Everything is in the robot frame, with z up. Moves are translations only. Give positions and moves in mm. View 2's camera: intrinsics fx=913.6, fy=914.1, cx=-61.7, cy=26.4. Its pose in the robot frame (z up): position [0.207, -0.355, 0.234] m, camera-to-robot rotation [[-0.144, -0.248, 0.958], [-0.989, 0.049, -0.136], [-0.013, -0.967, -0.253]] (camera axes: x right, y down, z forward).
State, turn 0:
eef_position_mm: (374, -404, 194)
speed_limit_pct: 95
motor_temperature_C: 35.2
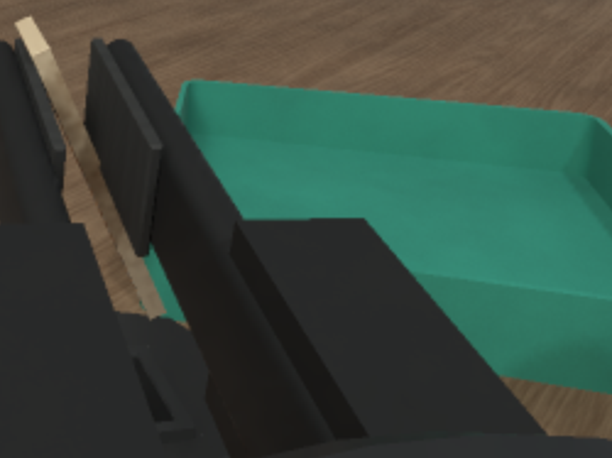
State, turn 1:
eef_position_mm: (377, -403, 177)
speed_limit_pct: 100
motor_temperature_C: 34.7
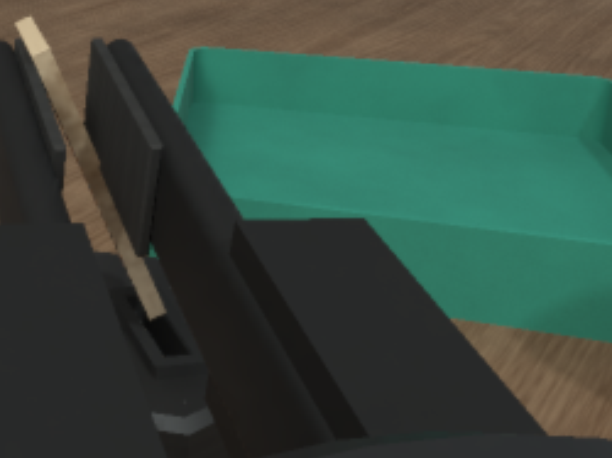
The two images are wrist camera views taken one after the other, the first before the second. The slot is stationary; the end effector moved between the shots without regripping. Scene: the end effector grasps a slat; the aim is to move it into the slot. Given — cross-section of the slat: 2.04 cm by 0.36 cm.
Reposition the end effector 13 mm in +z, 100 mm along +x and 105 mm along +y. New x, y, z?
(477, -298, 190)
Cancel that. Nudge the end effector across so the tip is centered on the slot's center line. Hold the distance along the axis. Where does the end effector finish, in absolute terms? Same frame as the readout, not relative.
(370, -403, 177)
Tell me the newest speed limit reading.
100%
